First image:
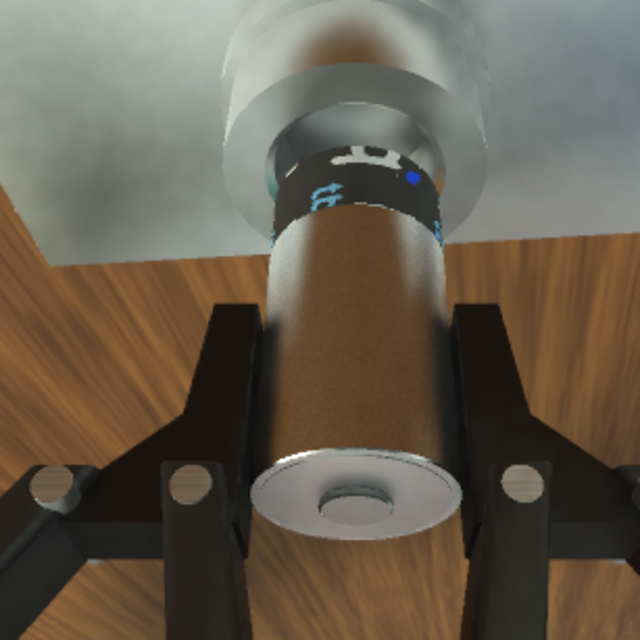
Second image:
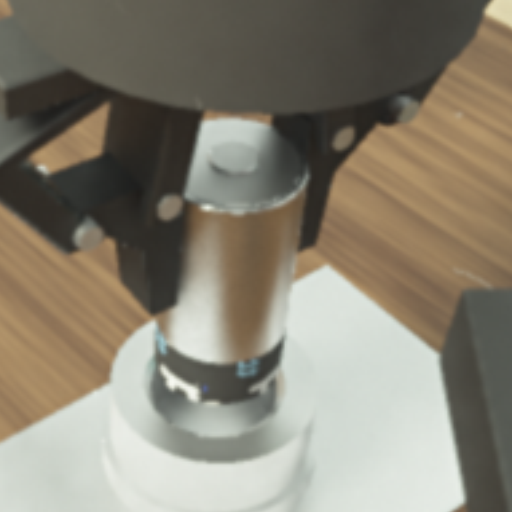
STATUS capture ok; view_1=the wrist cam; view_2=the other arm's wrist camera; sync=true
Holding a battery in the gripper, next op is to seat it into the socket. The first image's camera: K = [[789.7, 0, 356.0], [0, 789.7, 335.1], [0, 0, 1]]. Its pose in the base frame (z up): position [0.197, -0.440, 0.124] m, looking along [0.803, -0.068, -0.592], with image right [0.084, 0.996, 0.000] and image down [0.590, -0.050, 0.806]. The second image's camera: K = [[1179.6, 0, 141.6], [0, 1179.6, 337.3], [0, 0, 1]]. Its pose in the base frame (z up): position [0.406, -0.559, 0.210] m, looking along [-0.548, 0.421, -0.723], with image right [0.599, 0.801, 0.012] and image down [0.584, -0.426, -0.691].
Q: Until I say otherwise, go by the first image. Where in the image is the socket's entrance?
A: (355, 177)

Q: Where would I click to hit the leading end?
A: (357, 208)

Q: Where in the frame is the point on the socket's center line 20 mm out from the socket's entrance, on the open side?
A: (355, 269)

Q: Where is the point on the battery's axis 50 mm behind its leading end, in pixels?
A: (356, 501)

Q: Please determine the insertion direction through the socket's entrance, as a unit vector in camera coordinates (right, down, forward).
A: [0.00, -0.81, 0.59]

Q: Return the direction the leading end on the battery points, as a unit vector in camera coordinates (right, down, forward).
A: [0.00, -0.81, 0.59]

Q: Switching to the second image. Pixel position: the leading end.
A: (217, 357)

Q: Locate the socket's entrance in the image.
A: (214, 381)

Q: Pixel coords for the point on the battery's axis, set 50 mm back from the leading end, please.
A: (233, 162)

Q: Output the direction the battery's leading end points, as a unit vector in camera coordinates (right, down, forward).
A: [-0.01, 0.69, 0.72]

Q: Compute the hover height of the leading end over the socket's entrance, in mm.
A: 7.2 mm

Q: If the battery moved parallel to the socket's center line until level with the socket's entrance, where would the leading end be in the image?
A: (215, 380)

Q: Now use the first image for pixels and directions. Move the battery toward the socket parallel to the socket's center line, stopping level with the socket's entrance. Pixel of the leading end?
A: (357, 177)

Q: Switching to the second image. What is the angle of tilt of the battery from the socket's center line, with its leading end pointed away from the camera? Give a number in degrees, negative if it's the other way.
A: 0
